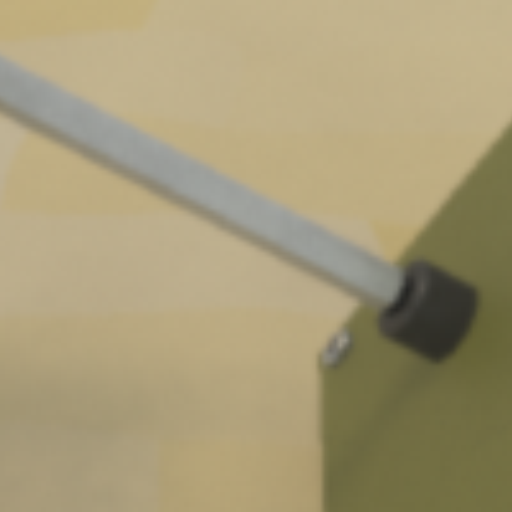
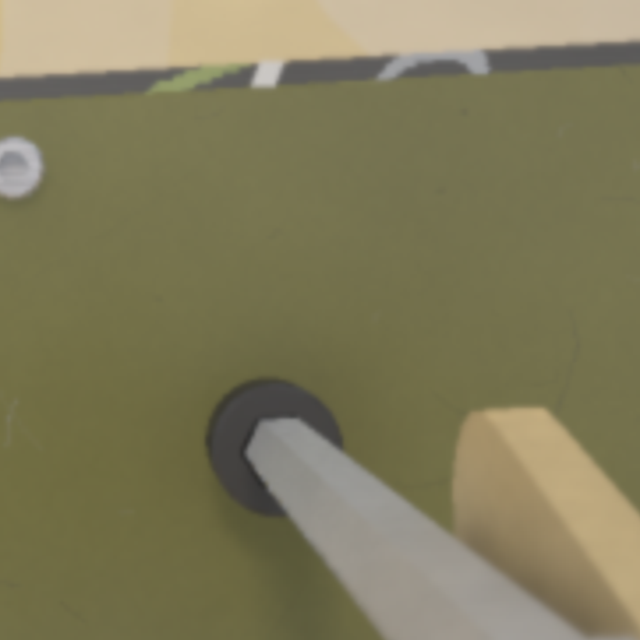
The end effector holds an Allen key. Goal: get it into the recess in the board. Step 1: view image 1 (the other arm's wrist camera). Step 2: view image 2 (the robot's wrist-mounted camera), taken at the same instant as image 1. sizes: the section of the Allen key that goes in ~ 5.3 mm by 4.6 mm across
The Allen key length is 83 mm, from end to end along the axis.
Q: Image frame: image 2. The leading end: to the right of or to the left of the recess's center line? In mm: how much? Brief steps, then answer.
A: Leading end at [280, 450], recess at [278, 450]
Gap along the axis ≈ 1.1 mm
Pushed straight in, it lands at [279, 449]
Its miss has a component of 0.9 px to the right
Scale that way ≈ 13.6 px/mm
Offset = 0.9 / 13.6 = 0.1 mm
Final answer: 0.1 mm right
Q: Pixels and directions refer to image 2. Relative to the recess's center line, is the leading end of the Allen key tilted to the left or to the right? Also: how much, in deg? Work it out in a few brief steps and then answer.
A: Leading end at [280, 450]
50 mm back along its center line: [392, 563]
If it were straight, that would be at [397, 562]
The difference has a component of 5.2 px to the left
At about 22.09 px/mm, that's 5.2 / 22.09 = 0.2 mm
Its tail end leans asin(0.2 / 50) = 0° that way
Final answer: 0°
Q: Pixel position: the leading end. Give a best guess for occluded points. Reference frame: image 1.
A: [392, 291]
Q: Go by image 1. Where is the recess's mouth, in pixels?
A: [400, 296]
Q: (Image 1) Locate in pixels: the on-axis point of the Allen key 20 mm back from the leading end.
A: [239, 210]
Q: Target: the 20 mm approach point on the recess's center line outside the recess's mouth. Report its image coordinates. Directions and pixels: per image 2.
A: [311, 483]
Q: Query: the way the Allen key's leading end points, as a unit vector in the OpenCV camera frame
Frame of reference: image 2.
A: [0.01, 0.13, 0.99]
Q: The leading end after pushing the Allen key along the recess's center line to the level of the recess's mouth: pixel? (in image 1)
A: [400, 295]
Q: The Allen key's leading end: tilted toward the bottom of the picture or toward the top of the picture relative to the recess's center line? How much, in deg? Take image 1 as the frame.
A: 0°
